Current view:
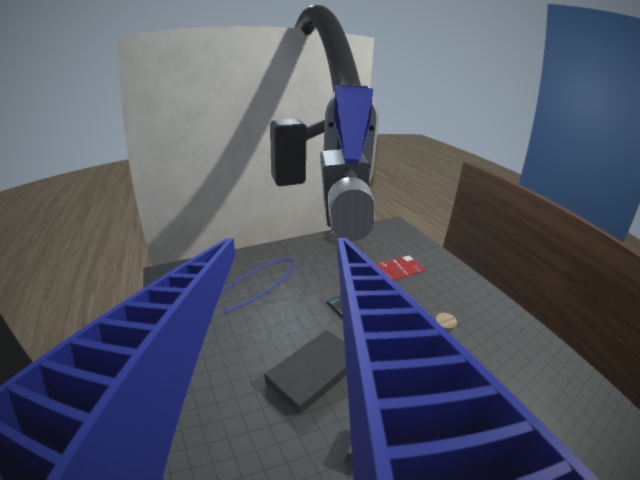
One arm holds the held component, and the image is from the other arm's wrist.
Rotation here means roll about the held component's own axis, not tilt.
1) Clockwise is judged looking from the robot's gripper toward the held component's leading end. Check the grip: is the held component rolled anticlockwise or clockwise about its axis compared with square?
clockwise
